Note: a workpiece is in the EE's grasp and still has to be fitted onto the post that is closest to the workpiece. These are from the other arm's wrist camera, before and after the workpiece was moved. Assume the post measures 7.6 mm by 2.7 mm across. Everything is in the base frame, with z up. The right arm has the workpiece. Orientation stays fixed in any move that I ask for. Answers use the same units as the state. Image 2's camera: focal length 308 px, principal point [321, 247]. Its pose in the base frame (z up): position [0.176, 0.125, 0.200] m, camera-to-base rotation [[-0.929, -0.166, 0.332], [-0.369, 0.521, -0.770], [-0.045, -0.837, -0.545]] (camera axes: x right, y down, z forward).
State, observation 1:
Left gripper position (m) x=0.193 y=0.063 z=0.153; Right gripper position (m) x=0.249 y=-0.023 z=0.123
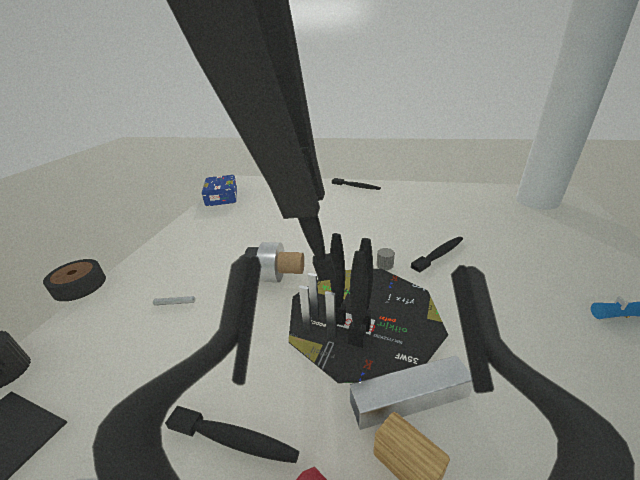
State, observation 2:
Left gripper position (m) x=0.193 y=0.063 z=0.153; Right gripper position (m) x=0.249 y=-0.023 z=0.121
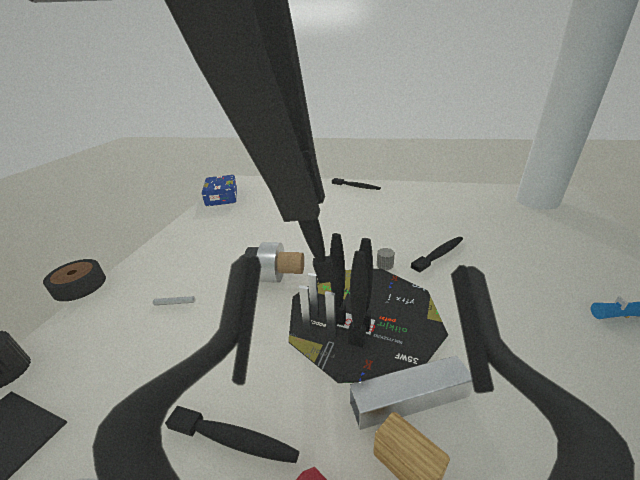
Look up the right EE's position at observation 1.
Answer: x=0.249 y=-0.023 z=0.123
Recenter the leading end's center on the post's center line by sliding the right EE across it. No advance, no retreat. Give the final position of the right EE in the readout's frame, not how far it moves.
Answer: x=0.248 y=-0.023 z=0.121
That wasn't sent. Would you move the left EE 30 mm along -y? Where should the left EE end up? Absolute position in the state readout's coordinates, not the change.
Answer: x=0.193 y=0.033 z=0.153
